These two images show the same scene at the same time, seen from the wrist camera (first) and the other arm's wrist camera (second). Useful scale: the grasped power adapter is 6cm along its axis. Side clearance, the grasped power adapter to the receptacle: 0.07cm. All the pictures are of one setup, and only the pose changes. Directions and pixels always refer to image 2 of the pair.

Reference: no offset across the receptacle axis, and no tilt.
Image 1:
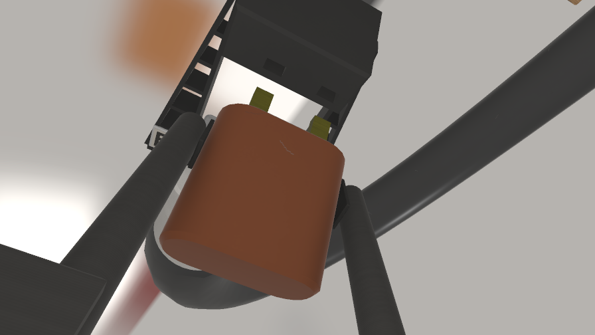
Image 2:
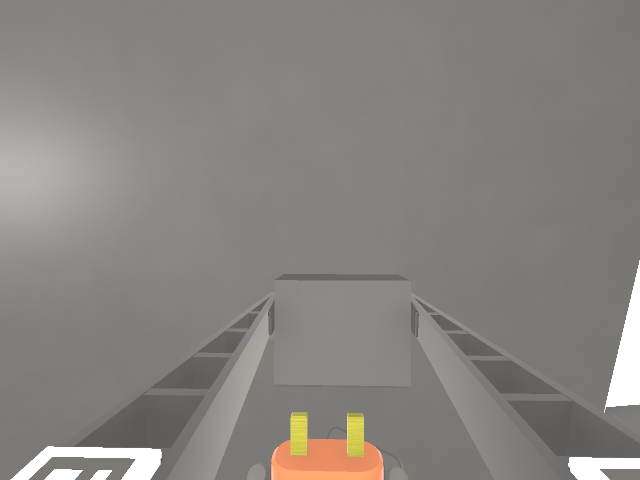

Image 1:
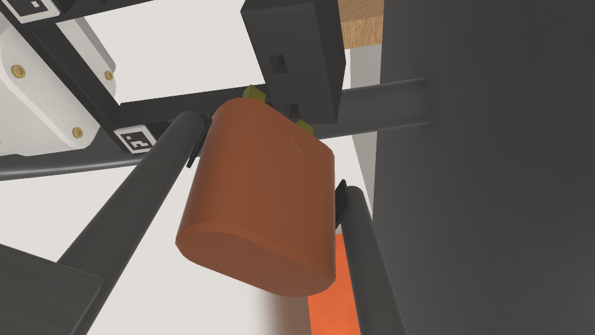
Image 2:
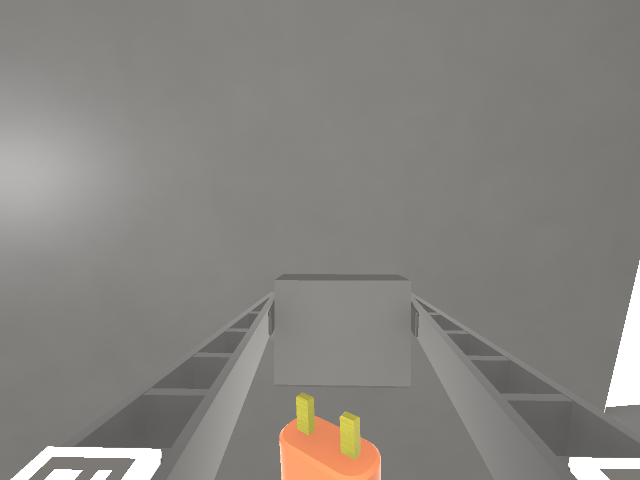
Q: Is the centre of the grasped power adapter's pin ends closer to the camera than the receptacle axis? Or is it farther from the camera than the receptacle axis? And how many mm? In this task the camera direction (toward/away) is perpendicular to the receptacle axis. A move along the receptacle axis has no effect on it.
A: 0 mm
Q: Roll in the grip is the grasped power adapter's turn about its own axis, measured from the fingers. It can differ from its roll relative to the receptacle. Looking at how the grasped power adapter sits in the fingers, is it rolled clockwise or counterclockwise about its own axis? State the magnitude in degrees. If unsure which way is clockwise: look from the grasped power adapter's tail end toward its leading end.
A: clockwise, 16°
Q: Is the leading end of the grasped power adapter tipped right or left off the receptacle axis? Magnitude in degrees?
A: left, 2°
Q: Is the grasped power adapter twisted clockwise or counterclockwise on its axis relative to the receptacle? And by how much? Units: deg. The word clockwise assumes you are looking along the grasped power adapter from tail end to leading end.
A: counterclockwise, 36°
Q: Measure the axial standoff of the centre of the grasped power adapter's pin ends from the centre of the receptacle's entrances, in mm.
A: 10 mm

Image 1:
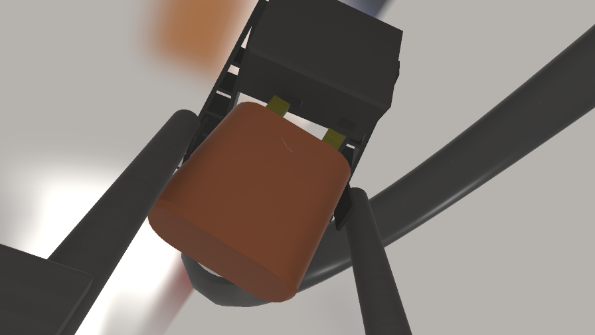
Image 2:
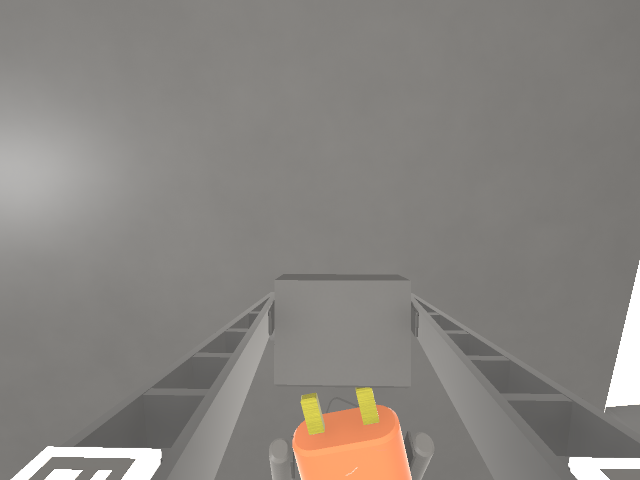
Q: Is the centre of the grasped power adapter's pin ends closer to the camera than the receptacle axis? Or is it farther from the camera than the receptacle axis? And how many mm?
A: 0 mm
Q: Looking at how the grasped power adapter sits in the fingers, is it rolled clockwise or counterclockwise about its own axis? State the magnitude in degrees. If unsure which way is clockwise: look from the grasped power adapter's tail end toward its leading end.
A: counterclockwise, 6°
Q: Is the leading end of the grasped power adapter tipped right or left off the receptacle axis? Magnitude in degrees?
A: left, 13°
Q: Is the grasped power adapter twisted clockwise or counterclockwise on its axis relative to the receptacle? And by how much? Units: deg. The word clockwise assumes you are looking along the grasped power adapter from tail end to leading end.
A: counterclockwise, 2°
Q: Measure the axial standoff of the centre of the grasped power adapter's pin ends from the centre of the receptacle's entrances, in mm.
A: 4 mm

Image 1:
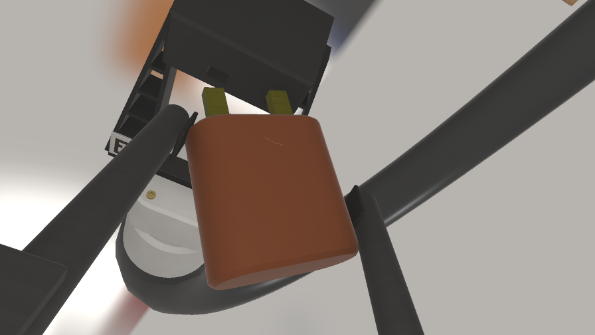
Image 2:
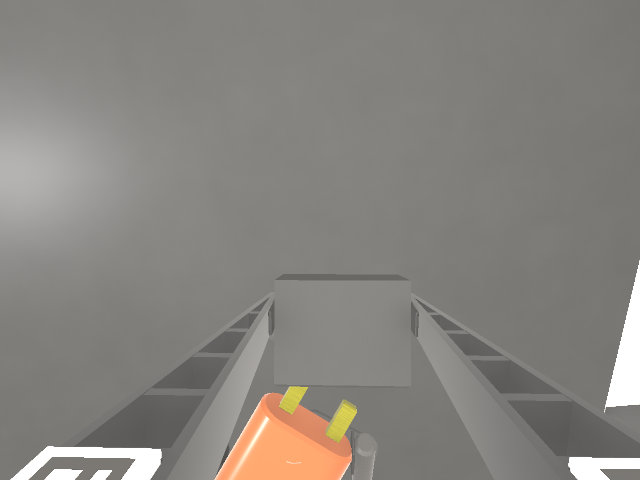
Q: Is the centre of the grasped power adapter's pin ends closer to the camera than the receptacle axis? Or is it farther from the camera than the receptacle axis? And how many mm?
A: farther, 6 mm
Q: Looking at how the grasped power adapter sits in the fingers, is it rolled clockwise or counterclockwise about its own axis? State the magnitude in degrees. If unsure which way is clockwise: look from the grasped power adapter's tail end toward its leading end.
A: 0°
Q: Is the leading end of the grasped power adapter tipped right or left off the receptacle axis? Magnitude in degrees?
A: right, 30°
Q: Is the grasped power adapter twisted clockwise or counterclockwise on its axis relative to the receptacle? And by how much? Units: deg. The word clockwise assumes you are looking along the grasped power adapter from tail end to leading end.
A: 0°
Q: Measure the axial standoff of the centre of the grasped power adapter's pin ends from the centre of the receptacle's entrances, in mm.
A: 7 mm
